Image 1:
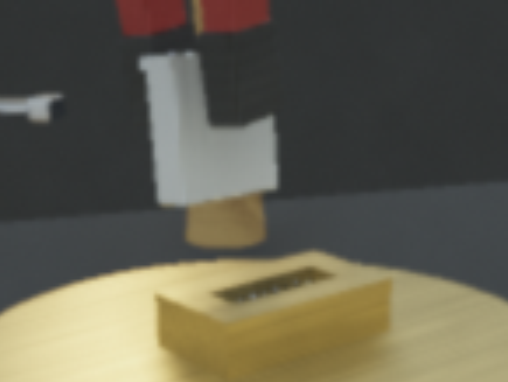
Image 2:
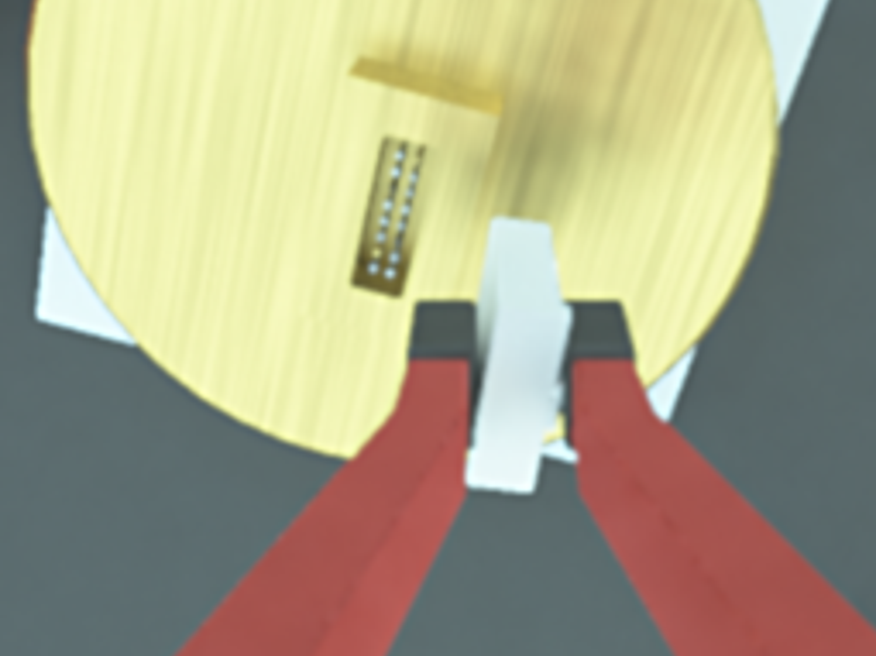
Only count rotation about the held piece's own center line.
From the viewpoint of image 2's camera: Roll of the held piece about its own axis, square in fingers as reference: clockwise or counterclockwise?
Clockwise
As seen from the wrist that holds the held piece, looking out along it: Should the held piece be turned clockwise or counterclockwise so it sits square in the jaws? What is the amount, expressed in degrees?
Counterclockwise, 9°
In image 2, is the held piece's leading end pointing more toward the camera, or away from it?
Away
